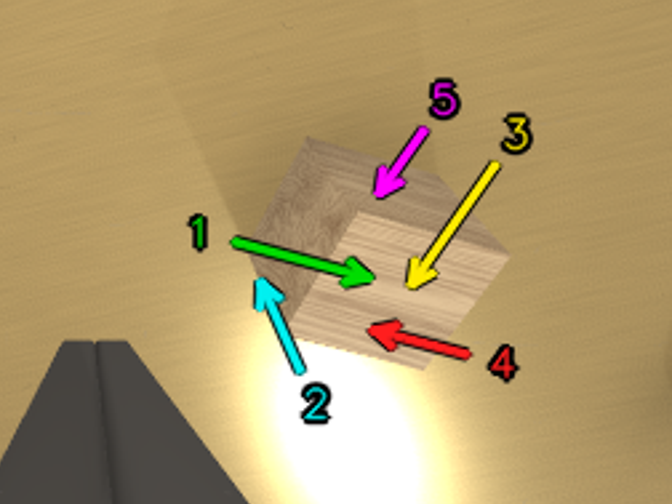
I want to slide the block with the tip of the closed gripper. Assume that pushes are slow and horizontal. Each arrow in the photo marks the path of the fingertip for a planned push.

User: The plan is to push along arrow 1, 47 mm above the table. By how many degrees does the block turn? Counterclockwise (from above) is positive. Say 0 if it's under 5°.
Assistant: 0
